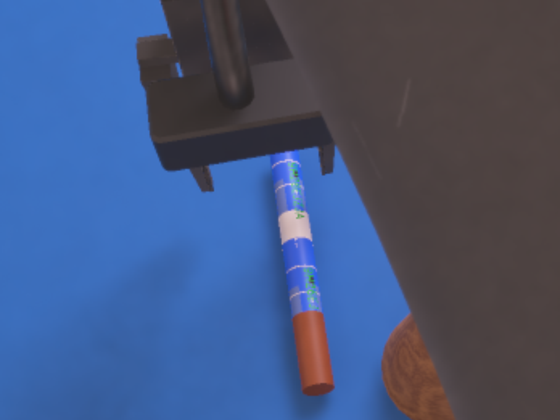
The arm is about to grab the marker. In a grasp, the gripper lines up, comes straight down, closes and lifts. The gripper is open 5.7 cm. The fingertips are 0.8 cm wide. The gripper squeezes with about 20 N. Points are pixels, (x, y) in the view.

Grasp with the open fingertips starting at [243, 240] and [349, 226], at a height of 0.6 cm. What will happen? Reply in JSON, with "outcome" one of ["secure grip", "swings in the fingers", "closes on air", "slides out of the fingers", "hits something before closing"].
{"outcome": "secure grip"}
